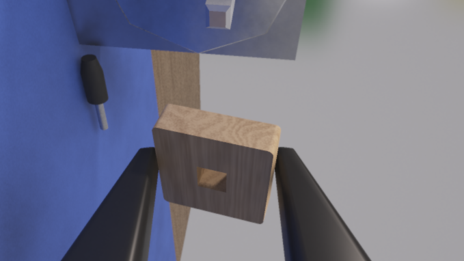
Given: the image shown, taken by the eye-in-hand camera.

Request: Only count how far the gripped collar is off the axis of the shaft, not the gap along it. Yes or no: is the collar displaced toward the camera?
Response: No
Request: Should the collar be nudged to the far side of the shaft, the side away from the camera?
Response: No
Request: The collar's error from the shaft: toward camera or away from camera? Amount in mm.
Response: Away from camera, 18.2 mm.
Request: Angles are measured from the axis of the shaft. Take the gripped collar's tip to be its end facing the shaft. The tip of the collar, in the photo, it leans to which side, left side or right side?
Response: right
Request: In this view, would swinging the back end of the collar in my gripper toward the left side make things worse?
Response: Yes
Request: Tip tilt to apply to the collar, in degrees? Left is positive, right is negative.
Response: +10°
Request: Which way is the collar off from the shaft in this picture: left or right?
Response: right
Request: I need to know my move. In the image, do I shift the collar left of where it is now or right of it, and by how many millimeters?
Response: Left of it, 7.9 mm
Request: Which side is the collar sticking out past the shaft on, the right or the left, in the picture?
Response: right
